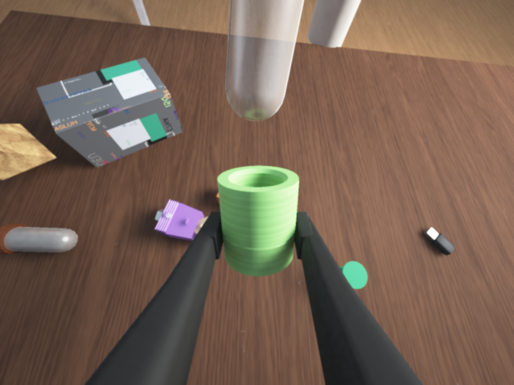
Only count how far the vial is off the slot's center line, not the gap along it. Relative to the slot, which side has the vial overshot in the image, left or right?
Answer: Left
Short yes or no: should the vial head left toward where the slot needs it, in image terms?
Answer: No
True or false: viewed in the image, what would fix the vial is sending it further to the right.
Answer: True
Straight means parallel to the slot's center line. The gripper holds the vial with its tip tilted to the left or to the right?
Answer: The tip is tilted to the left.
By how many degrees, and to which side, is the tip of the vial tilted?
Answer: 9° to the left
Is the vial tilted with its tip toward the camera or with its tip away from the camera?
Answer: It's tilted 10° with its tip away from the camera.
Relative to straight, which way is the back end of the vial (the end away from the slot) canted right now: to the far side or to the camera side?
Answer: Camera side
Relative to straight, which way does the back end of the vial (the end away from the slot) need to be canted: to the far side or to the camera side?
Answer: Far side
